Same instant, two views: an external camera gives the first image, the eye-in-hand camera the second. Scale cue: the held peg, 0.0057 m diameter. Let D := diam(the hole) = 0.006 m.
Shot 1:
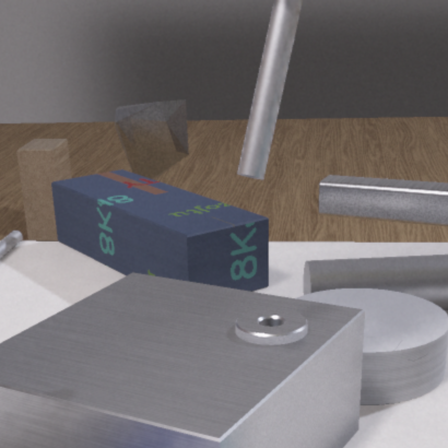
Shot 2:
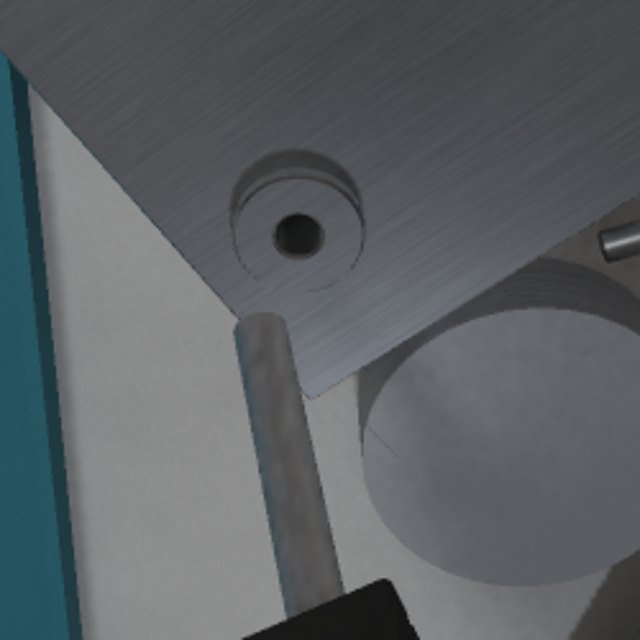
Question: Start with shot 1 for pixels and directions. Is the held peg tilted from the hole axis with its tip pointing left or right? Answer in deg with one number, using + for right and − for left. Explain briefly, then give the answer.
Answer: Tip at x=250, y=176
30 mm back along its center line: x=282, y=28
If it were straight, that would be at x=248, y=21
The difference has a component of 33.8 px right
At about 5.0 px/mm, that's 33.8 / 5.0 = 6.8 mm
Its tail end leans asin(6.8 / 30) = 13° that way, so its tip points left
So: -13
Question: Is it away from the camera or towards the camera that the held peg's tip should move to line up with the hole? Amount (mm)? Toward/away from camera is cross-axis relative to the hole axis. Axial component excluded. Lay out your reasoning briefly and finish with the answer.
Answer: Shot 1: tip at x=250, y=176, hole at x=271, y=321
Shot 2: tip at x=259, y=329, hole at x=298, y=236
Let g be the gap along the axis, d the offset away from shot 1's camera, and s the offset to the right in shot 1
s ≈ -4.6 mm
In shot 1 it looks 30.4 mm out along the axis: 0.93 g + 0.37 d = 30.4
In shot 2 it looks -4.3 mm across the axis (right is positive): 0.89 d - 0.46 s = -4.3
Solving: g = 35.6 mm, d = -7.2 mm
So: 7.2 mm away
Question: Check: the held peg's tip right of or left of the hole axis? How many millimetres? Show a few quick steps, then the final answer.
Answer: Tip at x=250, y=176, hole at x=271, y=321
Gap along the axis ≈ 35.7 mm
Pushed straight in, it lands at x=251, y=332
Its miss has a component of 19.6 px left
Scale that way ≈ 4.28 px/mm
Offset = 19.6 / 4.28 = 4.6 mm
So: 4.6 mm left
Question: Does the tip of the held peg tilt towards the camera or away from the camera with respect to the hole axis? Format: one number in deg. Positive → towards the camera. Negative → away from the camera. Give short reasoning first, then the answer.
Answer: If it were straight, the held peg would be seen about 77° from end-on
It's seen about 94° from end-on
Its tail end leans 94 - 77 = 17° away from the camera, so its tip points towards the camera
So: 17
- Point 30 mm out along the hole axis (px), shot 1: x=271, y=194
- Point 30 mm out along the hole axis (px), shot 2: x=300, y=359
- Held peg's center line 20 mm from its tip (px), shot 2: x=291, y=486
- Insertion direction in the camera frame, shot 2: [0.04, -0.43, 0.90]
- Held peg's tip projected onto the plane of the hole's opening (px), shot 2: x=264, y=185
